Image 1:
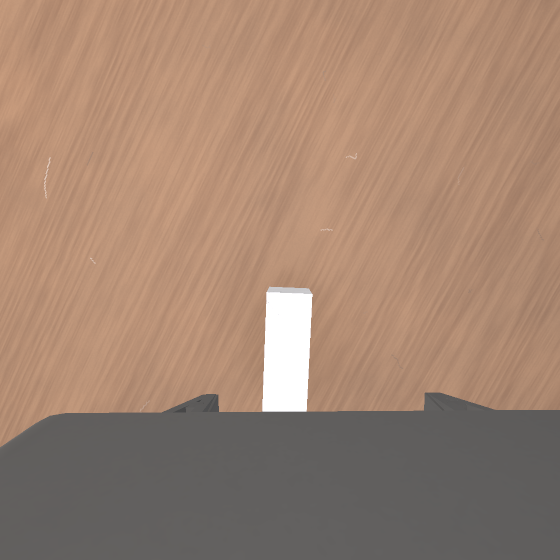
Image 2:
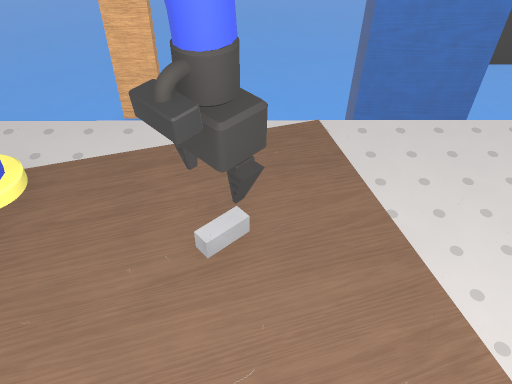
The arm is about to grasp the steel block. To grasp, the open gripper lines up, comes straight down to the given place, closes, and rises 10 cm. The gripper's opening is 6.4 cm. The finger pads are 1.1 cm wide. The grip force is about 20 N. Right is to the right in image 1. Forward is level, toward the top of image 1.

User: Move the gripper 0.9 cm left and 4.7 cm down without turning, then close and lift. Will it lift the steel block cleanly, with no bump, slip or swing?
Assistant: No.

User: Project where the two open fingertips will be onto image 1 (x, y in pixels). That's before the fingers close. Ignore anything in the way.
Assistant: (220, 360) and (359, 359)

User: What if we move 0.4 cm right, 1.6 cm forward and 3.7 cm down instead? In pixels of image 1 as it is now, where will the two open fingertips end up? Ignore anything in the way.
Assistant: (246, 331) and (397, 329)

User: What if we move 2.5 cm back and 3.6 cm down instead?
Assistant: (237, 423) and (385, 423)

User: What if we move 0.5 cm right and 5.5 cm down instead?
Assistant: (252, 355) and (384, 353)

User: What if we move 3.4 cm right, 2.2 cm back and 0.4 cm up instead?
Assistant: (327, 486) and (540, 486)
